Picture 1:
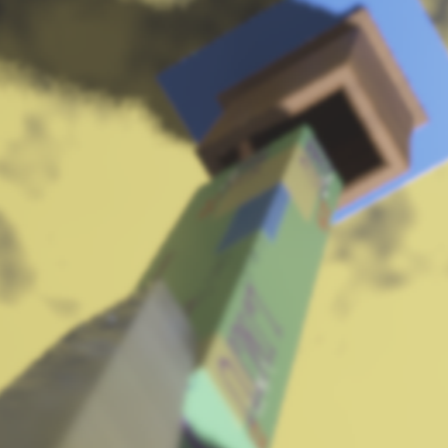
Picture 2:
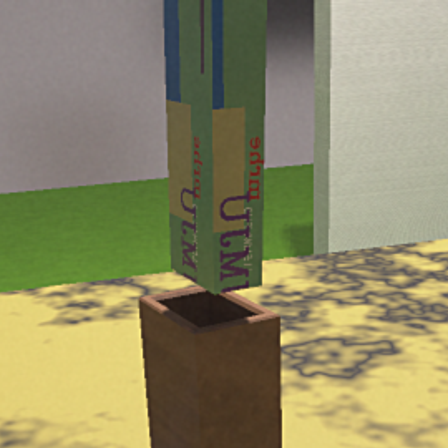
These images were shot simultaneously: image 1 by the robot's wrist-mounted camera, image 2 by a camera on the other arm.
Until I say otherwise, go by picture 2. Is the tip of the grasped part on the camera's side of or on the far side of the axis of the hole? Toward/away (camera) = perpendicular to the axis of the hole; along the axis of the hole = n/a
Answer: Camera's side
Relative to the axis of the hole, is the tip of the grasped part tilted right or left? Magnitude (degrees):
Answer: 2° left
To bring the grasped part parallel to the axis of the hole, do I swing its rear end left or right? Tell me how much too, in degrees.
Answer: 2° left
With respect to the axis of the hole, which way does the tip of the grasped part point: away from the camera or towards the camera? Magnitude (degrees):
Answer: 1° away
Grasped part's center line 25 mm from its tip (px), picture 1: (246,238)
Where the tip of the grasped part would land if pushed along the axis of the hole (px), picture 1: (274,176)
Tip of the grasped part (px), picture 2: (214,277)
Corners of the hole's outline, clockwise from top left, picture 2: (154,297), (210,286), (261,313), (201,326)
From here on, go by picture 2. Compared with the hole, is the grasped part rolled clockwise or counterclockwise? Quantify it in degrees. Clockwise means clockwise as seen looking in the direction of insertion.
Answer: 0°
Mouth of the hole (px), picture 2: (206,305)
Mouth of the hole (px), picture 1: (301,161)
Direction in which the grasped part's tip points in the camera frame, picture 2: [0.01, 0.91, 0.42]
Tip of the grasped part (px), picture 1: (269,186)
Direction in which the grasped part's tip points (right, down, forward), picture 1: [0.06, -0.37, 0.93]
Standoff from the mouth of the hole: 6.5 mm
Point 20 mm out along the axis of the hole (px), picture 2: (200,199)
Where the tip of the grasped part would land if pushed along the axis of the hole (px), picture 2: (216,311)
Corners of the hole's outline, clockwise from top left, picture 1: (216,159), (341,86), (386,164), (262,234)
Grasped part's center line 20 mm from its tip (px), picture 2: (214,165)
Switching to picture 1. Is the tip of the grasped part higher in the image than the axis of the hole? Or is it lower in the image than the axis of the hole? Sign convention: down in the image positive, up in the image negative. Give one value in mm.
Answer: 2.1
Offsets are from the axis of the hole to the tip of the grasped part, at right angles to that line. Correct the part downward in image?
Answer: No
